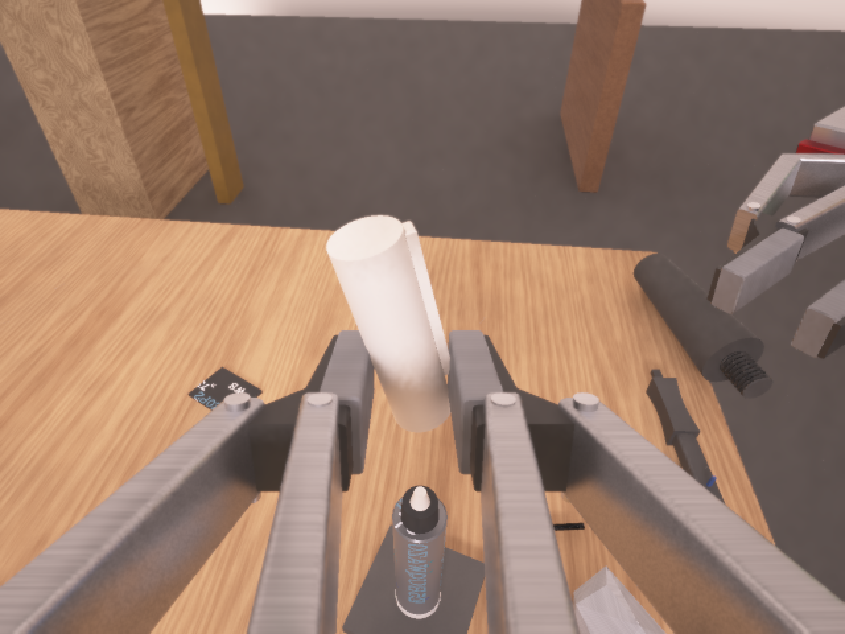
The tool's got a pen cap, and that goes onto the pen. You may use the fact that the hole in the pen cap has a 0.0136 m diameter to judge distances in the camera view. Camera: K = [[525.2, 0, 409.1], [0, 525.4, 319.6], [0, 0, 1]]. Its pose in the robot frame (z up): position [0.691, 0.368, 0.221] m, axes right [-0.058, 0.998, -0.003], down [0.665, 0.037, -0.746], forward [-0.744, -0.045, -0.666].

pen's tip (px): (420, 492)
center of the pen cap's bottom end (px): (422, 408)
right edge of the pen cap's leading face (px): (452, 404)
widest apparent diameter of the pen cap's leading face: 60 px
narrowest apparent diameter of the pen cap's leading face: 45 px
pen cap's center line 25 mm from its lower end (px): (400, 341)
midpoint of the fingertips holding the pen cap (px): (410, 361)
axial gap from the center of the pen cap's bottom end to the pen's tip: 29.5 mm
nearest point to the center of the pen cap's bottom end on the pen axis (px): (421, 431)
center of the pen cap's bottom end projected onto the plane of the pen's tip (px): (421, 469)
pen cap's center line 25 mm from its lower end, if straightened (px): (424, 341)
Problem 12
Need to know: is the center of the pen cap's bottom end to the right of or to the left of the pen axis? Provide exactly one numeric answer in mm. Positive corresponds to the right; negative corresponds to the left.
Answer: 0.2
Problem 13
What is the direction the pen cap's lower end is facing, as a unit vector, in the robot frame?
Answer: [0.01, 0.23, -0.97]
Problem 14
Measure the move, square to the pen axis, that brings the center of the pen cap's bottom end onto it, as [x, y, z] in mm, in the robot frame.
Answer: [7.5, 0.0, 0.0]
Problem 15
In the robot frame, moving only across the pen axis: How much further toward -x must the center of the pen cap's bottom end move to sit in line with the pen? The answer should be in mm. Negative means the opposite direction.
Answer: -7.5
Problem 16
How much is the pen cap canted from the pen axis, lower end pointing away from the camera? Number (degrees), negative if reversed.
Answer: -1
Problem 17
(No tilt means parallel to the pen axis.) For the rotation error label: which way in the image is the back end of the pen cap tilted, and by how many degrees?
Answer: Left, 13°
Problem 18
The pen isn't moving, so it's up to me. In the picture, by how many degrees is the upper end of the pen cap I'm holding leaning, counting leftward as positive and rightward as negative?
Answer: 13°
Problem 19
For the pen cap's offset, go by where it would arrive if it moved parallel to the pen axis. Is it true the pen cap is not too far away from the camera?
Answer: No
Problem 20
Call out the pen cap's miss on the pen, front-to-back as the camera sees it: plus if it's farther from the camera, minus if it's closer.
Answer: +7.5 mm
